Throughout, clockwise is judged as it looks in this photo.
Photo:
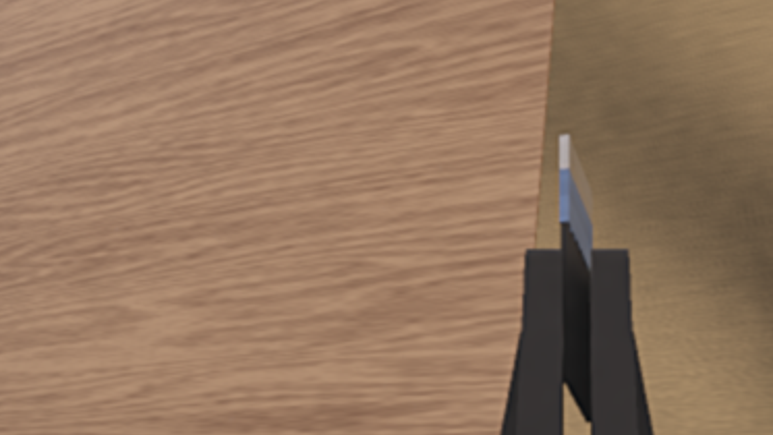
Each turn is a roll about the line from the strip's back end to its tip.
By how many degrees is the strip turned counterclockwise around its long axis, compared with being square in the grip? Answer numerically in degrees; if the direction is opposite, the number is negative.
14
